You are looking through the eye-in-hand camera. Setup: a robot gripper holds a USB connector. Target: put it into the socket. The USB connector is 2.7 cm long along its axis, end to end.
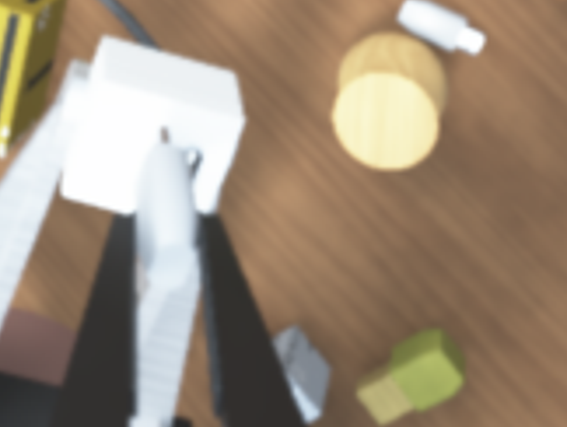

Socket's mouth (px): [187, 171]
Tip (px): [157, 143]
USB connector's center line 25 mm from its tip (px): [170, 256]
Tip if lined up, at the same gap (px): [189, 186]
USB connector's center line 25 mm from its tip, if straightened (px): [162, 244]
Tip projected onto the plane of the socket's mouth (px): [156, 130]
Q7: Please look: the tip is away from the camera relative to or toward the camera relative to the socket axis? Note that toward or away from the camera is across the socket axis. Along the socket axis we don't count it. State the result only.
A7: Toward
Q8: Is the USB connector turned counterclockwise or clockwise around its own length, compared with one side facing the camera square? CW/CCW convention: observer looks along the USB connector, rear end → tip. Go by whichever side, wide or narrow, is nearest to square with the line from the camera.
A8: Clockwise
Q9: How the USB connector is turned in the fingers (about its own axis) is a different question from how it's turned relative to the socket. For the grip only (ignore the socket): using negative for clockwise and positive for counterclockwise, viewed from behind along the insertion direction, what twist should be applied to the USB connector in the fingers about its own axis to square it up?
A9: 17°
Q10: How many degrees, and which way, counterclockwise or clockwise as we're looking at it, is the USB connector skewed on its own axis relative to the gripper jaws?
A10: 17 degrees clockwise
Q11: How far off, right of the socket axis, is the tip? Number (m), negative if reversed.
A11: -0.0048
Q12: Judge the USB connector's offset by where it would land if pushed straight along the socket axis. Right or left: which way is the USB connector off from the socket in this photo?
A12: It's off to the left.
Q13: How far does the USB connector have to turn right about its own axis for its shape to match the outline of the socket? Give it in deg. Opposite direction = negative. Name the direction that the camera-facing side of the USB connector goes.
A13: 1
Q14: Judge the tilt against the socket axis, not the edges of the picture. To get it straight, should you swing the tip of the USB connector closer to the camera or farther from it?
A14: farther
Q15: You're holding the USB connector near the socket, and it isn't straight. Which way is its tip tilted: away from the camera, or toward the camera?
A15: toward
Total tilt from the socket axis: 5°
